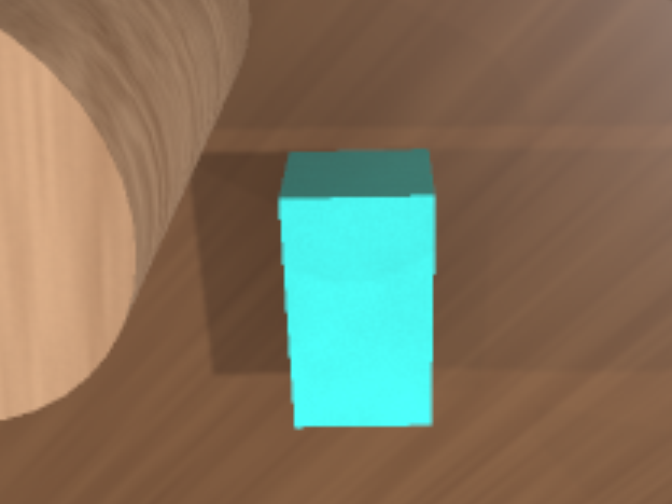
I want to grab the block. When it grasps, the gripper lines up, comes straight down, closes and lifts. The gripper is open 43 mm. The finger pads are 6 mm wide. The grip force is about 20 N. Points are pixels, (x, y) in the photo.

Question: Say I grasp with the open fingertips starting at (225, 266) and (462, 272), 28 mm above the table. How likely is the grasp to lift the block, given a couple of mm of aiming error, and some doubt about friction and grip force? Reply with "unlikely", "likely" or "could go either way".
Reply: could go either way
